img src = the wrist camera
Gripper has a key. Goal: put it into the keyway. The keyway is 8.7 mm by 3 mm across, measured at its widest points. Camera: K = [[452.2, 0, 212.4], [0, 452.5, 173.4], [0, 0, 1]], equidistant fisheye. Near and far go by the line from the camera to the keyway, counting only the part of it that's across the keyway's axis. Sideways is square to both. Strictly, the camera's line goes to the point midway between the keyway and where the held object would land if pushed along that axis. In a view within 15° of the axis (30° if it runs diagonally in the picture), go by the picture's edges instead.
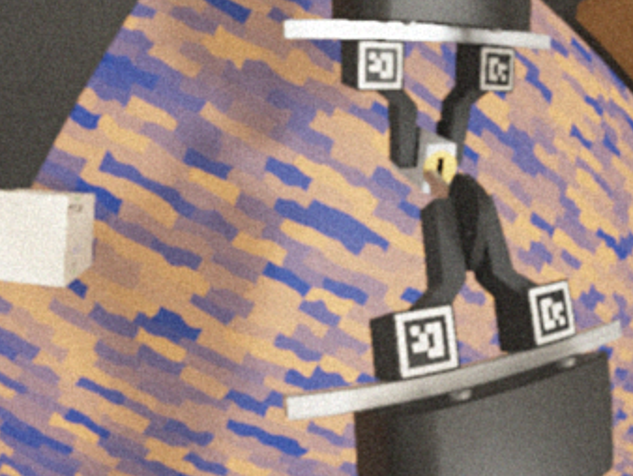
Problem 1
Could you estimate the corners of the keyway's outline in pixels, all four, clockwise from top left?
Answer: (437,157), (444,157), (442,180), (435,180)

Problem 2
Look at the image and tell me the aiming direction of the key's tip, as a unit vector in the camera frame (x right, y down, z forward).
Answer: [0.15, -0.33, 0.93]

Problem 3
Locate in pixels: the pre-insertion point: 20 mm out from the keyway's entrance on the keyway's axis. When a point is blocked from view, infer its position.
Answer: (468,188)

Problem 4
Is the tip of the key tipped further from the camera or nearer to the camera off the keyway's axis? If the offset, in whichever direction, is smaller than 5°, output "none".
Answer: further

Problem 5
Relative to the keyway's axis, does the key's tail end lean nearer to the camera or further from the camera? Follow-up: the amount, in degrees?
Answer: nearer, 8°

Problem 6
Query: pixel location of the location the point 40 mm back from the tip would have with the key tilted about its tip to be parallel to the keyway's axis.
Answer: (489,221)

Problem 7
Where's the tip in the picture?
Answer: (427,176)

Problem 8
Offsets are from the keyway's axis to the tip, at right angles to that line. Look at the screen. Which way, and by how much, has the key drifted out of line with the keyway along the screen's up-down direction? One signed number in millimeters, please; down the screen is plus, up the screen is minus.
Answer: +5 mm

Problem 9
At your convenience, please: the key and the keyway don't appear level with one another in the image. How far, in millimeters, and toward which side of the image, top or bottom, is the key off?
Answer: Toward the bottom, 5 mm

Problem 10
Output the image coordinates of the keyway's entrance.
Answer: (439,169)

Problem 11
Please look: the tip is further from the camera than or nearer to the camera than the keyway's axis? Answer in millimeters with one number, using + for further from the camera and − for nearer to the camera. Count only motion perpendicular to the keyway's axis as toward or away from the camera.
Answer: -4

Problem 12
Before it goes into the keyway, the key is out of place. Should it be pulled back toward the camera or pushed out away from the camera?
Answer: Pushed out
